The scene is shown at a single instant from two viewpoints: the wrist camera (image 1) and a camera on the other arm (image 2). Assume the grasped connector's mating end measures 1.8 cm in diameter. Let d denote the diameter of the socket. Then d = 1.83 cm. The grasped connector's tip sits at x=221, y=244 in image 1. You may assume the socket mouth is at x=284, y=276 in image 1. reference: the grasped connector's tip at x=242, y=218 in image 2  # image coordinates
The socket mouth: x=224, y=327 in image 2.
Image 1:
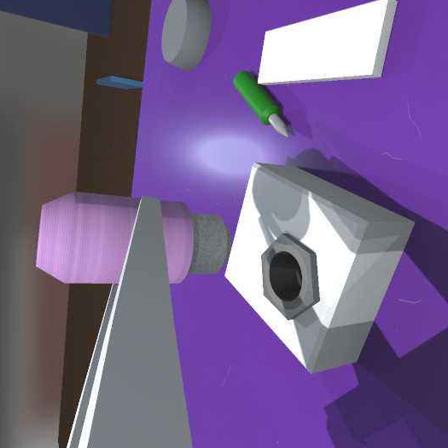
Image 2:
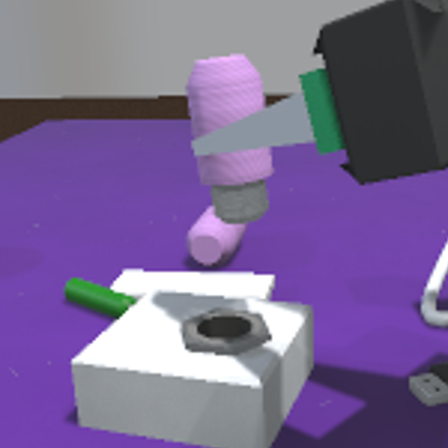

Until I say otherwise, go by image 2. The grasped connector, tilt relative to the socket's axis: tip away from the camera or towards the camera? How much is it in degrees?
3° towards

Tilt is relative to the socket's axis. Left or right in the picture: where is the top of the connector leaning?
Left

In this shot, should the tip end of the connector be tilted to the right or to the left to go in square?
It should be tilted to the left.

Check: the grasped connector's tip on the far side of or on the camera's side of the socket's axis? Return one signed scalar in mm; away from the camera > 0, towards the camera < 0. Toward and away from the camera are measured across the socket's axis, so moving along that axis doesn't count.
14

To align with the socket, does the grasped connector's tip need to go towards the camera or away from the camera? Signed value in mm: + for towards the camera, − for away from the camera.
14
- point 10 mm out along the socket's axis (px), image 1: x=262, y=278
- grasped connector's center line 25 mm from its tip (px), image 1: x=141, y=240
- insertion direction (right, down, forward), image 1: [0.87, 0.03, 0.48]
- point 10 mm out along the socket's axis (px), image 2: x=223, y=298
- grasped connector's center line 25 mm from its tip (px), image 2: x=231, y=142
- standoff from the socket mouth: 32 mm
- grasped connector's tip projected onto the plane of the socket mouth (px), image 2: x=246, y=308
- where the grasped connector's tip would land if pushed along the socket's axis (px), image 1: x=300, y=242

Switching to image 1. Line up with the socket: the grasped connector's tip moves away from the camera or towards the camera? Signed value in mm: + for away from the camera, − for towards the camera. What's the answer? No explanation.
10

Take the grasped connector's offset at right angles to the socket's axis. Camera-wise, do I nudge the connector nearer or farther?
farther
